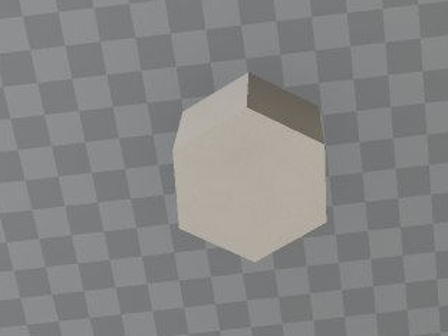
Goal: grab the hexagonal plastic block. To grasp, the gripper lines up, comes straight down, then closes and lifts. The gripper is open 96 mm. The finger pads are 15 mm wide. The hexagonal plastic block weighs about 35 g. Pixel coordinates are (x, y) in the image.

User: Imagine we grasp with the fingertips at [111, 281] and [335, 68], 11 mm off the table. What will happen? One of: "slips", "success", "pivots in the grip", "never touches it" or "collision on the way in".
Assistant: success
